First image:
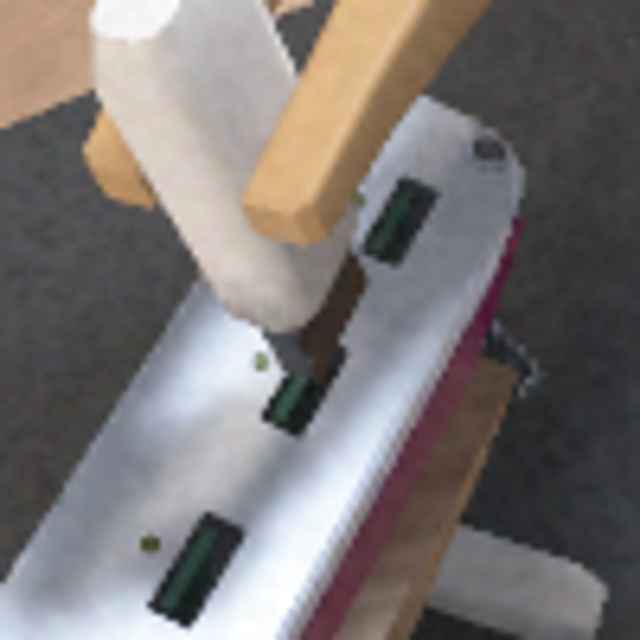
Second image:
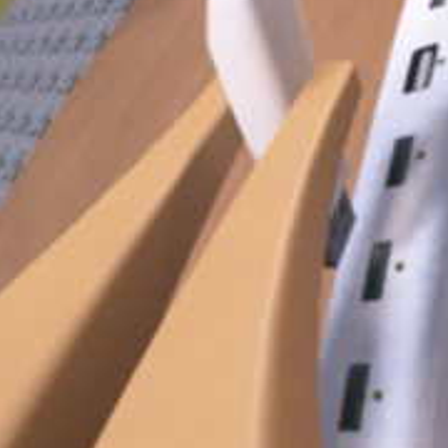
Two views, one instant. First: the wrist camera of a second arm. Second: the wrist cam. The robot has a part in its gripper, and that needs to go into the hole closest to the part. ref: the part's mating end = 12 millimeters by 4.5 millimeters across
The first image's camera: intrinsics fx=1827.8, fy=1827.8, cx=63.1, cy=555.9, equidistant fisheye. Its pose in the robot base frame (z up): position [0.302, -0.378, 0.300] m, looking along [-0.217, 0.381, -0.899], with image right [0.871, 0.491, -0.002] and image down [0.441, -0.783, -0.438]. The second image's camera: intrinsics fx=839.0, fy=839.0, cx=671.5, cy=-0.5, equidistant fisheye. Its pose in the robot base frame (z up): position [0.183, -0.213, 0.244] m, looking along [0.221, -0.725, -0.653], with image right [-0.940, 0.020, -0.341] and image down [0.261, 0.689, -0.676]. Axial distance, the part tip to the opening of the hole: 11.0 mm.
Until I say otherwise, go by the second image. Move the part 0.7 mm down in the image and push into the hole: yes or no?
No. That move goes the wrong way. Swing the part's rear end 20° down in the image and 9° away from the camera, pivoting on its tip. Move the part 0.7 mm up in the image. Then guide it straight in.
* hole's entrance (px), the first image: (305, 383)
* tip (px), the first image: (326, 326)
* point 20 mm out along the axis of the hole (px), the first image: (329, 273)
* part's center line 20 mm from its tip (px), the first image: (268, 213)
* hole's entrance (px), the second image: (376, 270)
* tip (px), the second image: (336, 242)
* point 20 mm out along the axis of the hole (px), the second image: (307, 213)
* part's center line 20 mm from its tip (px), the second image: (301, 156)
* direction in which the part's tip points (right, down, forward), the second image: [0.02, 0.84, 0.54]
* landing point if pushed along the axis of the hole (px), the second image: (373, 272)
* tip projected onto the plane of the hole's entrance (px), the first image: (313, 384)

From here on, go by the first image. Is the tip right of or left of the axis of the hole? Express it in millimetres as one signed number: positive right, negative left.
0.7

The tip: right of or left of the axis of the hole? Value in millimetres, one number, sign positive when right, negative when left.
0.7
